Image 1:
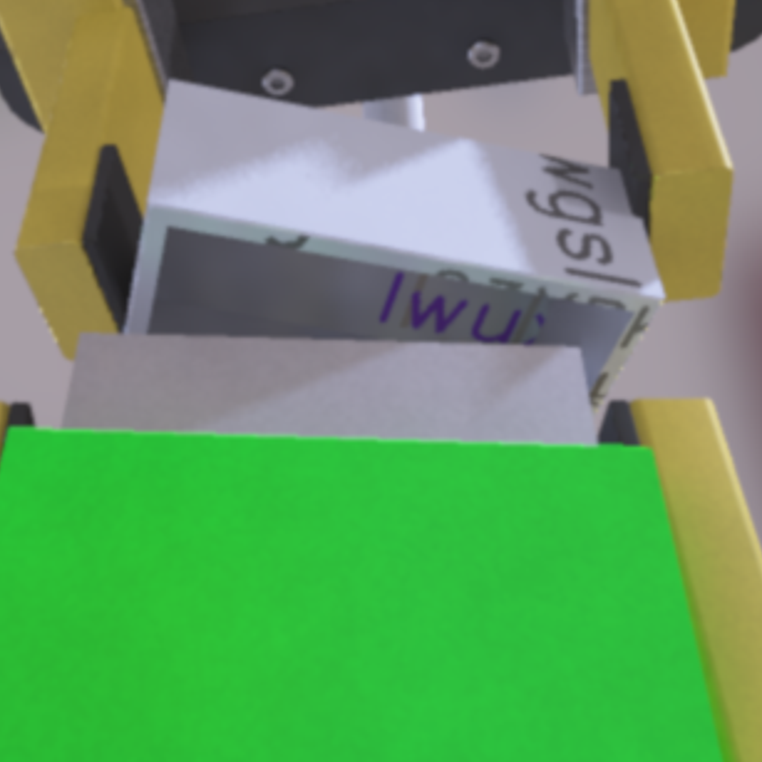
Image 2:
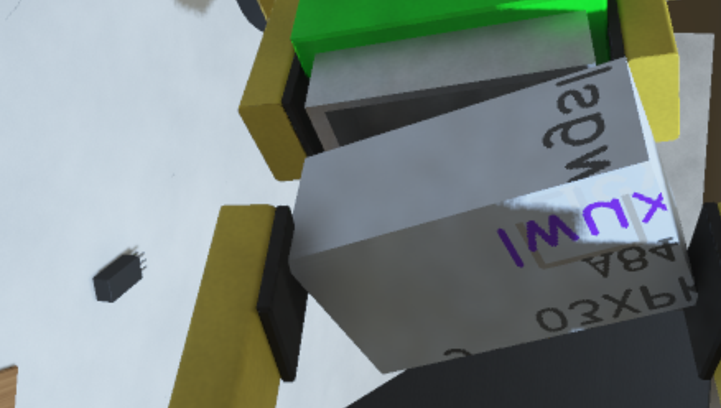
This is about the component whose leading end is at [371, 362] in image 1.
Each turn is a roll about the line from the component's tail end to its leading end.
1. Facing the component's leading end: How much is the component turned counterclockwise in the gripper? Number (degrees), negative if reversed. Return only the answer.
-23
